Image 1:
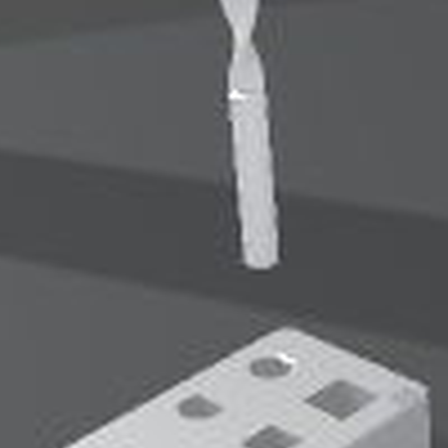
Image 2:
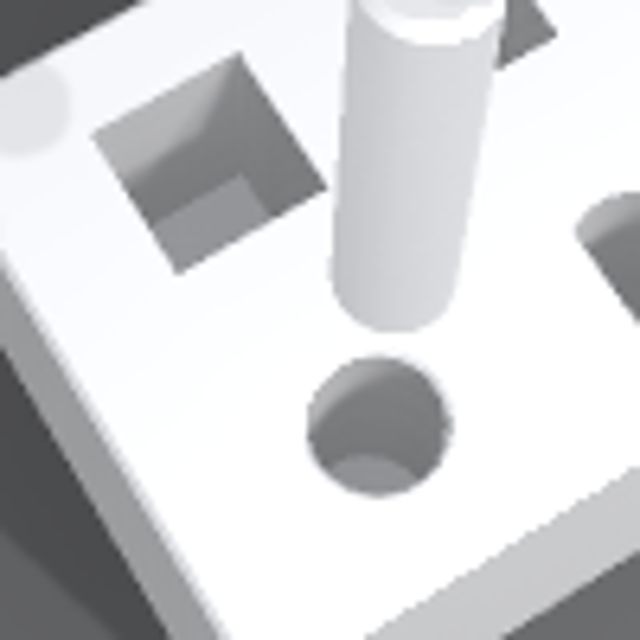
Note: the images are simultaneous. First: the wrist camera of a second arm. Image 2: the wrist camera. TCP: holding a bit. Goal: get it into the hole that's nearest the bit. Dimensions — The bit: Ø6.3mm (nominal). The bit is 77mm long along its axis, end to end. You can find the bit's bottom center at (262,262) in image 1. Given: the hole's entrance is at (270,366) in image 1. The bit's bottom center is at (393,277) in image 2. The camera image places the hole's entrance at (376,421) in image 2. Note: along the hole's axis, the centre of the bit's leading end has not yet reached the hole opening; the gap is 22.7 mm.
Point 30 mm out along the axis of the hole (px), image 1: (260,227)
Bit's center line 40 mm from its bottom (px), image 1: (244,60)
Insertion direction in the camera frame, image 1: [0.04, 0.88, 0.47]
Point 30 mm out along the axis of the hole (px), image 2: (395,222)
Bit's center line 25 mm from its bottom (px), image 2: (419,66)
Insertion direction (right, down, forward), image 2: [0.00, 0.53, 0.85]
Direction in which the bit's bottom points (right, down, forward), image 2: [0.00, 0.53, 0.85]
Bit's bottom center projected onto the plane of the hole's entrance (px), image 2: (379,421)
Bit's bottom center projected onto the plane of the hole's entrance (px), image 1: (270,366)

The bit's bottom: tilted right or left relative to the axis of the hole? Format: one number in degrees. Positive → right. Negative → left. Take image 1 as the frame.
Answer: 1

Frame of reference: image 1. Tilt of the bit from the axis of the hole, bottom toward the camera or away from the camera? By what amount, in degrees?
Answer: 0°
